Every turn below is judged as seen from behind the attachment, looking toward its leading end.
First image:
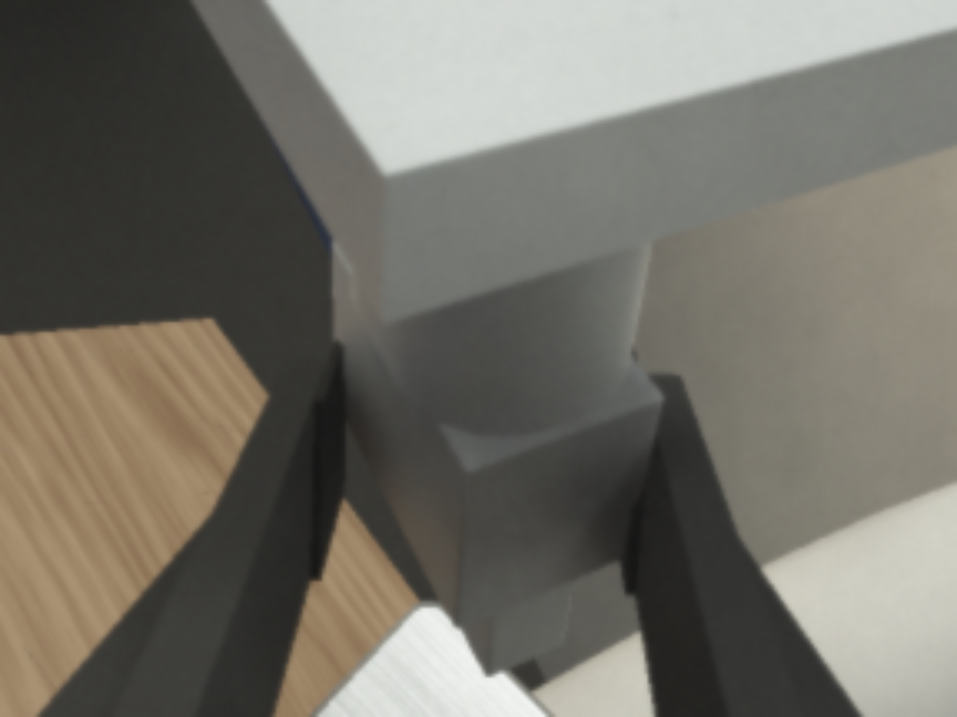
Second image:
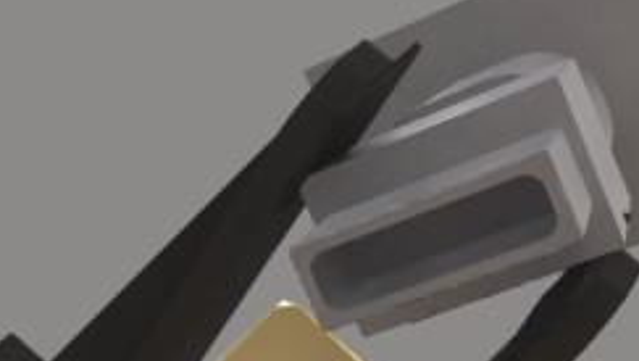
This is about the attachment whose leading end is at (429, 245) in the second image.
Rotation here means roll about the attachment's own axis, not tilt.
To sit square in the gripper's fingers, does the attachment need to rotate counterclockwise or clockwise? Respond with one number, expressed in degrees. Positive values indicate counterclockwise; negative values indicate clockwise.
-29
